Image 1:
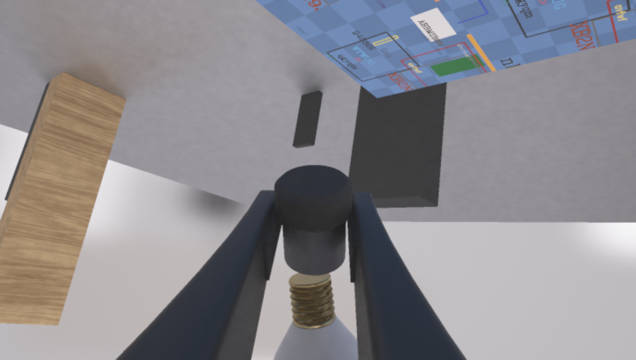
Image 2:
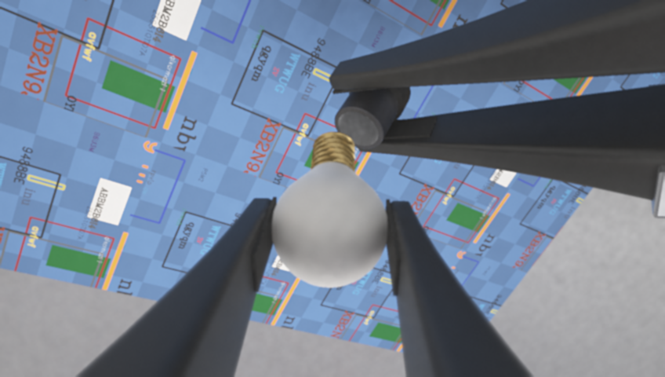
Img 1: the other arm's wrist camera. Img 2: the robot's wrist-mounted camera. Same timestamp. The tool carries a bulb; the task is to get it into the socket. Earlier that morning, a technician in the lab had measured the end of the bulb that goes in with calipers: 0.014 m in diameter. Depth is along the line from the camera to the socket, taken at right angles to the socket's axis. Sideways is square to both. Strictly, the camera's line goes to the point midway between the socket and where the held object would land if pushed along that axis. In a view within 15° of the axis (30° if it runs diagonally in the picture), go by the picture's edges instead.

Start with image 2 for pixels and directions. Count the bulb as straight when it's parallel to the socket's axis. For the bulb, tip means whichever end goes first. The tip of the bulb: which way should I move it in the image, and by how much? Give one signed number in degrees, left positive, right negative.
-20°

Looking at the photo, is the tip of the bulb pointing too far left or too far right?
It's pointing too far left.

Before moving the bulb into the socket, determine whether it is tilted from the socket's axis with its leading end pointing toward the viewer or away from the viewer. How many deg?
away, 11 degrees

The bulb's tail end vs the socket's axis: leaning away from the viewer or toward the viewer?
toward

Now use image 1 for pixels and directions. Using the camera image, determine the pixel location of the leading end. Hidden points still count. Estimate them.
(309, 276)

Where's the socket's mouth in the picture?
(314, 255)

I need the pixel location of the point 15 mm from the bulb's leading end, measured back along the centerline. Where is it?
(314, 322)

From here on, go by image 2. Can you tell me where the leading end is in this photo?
(334, 146)

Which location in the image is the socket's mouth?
(358, 129)

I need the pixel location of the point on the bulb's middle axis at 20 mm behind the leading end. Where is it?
(331, 193)

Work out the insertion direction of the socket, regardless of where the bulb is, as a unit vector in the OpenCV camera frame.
[0.42, -0.71, 0.57]

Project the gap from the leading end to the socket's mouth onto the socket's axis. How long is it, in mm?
11.2 mm

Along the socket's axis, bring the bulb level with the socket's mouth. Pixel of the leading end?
(347, 124)

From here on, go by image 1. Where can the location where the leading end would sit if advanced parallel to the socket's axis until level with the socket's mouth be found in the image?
(308, 248)

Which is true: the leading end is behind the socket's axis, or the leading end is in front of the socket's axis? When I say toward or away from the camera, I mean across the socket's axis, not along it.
behind

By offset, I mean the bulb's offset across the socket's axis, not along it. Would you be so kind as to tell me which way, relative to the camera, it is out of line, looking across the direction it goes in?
Away from the camera

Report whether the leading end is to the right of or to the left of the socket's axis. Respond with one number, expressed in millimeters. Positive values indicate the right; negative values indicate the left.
-1.8

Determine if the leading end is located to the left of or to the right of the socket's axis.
left
